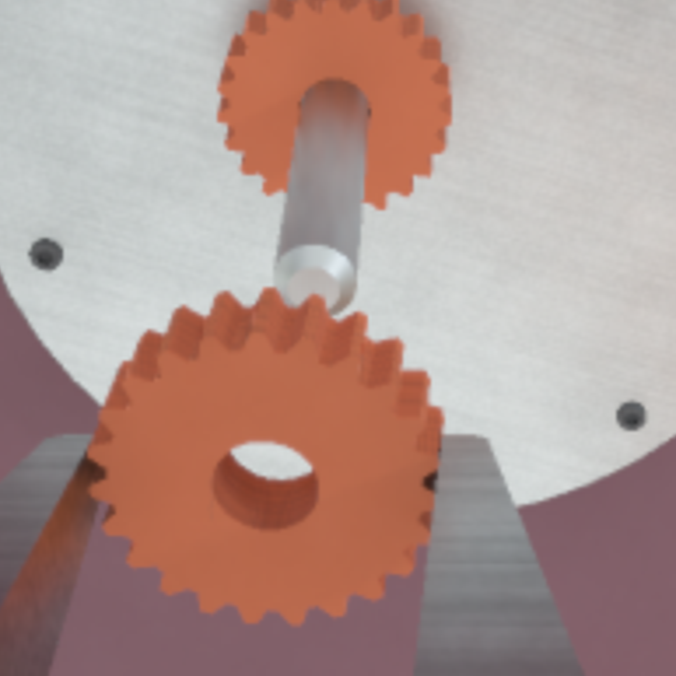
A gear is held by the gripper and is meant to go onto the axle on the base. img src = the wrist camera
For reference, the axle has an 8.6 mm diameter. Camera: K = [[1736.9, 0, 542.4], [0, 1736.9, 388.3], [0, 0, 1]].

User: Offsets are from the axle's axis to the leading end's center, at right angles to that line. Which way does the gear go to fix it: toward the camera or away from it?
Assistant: Away from the camera, 1.5 mm.

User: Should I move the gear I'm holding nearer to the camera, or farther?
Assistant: I should move it farther.

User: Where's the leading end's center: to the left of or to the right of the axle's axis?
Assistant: left
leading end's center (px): x=277, y=436
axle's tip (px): x=313, y=290
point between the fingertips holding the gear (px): x=272, y=457
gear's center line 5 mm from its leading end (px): x=269, y=469
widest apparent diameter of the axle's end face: 52 px
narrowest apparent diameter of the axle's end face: 45 px
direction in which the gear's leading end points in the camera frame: [0.00, -0.52, 0.85]
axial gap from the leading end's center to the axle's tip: 0.0299 m
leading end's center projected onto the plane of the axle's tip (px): x=299, y=275
